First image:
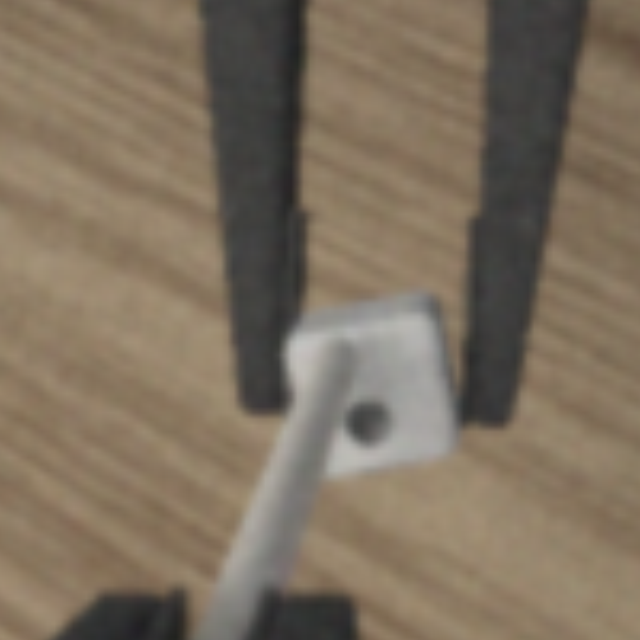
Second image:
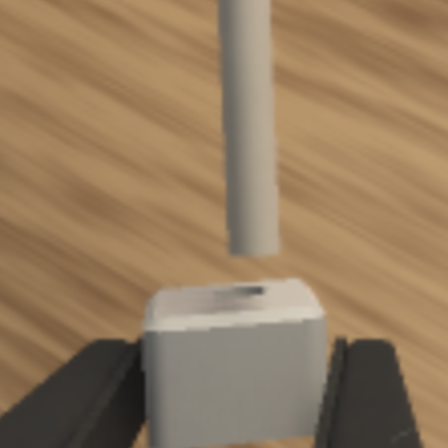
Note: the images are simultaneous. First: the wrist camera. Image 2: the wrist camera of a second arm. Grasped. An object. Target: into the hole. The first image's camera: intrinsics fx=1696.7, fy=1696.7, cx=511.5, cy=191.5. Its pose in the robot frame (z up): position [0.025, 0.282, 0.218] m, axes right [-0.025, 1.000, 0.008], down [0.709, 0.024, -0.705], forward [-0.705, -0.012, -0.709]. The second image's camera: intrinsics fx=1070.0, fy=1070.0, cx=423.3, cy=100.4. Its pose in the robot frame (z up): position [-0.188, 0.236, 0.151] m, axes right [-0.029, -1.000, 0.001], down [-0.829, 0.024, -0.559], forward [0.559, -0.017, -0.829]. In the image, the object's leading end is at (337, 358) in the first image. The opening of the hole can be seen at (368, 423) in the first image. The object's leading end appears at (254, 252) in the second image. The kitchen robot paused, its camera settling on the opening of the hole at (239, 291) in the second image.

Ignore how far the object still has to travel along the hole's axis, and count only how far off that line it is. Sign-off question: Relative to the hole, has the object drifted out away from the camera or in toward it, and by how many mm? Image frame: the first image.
In toward the camera, 10 mm

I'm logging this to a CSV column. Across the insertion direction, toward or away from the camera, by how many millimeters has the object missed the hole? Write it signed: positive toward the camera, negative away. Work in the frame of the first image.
10
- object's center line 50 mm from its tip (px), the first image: (292, 478)
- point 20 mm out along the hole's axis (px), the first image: (356, 468)
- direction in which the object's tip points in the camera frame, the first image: [0.00, -0.18, 0.98]
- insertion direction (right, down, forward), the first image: [0.00, -0.18, 0.98]
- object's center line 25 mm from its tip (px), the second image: (246, 54)
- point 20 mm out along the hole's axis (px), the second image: (233, 146)
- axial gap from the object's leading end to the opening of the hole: 7 mm
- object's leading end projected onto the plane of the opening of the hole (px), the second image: (256, 308)
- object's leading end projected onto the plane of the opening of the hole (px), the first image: (342, 345)
